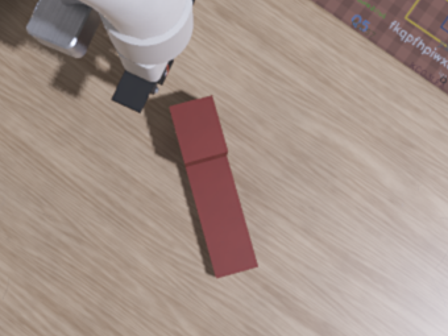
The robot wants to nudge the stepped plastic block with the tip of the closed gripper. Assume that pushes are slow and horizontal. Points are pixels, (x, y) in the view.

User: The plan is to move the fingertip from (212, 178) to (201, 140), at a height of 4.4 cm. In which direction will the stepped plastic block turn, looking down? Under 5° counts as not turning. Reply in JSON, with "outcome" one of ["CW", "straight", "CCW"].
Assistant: {"outcome": "straight"}

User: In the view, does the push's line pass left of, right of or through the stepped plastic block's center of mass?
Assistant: Through it

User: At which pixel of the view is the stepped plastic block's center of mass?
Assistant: (208, 166)
